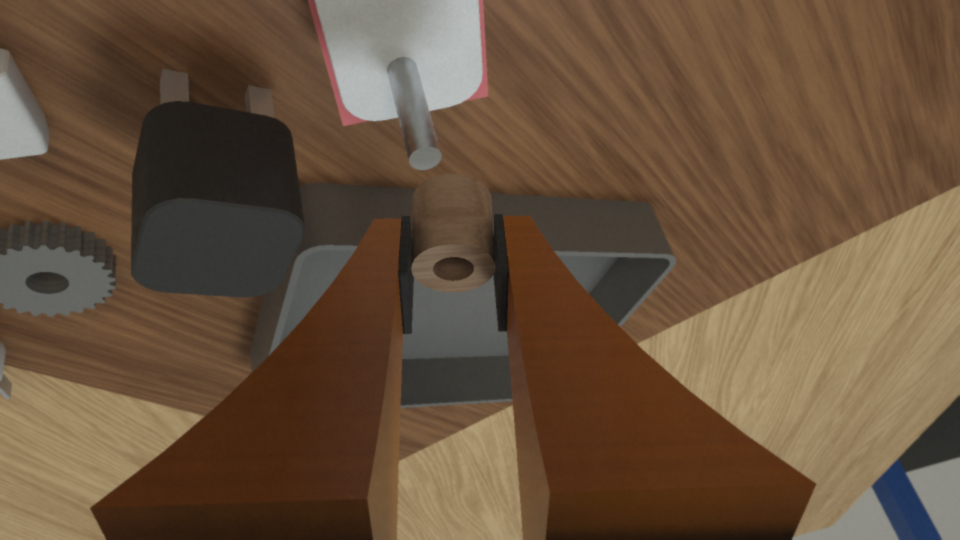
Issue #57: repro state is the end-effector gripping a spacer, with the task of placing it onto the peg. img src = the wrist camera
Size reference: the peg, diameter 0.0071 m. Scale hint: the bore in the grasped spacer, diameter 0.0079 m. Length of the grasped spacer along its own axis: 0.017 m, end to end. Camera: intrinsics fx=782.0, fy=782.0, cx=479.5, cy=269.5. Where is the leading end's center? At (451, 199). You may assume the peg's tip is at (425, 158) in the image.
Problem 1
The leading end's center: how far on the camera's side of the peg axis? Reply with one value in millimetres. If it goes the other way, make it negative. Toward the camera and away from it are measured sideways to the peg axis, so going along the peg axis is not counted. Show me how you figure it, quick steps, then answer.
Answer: Leading end at (451, 199), peg at (425, 158)
Gap along the axis ≈ 13.0 mm
Pushed straight on, it lands at (439, 152)
Its miss has a component of 2.7 px closer to the camera
Scale that way ≈ 3.16 px/mm
Offset = 2.7 / 3.16 = 0.9 mm
Answer: 0.9
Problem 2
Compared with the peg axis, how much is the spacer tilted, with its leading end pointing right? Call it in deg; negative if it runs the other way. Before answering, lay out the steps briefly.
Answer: Leading end at (451, 199)
10 mm back along its center line: (452, 238)
If it were straight, that would be at (462, 238)
The difference has a component of 9.5 px left
At about 5.11 px/mm, that's 9.5 / 5.11 = 1.9 mm
Its back end leans asin(1.9 / 10) = 11° that way, so its leading end points right
Answer: 11
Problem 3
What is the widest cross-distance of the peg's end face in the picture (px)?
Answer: 33
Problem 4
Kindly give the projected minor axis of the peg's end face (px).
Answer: 22
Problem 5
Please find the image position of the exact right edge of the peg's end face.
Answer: (441, 154)
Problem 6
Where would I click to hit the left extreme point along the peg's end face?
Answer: (409, 162)
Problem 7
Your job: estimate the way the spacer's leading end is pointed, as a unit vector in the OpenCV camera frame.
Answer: [-0.04, -0.82, 0.57]
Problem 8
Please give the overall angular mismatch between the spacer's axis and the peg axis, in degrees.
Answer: 11
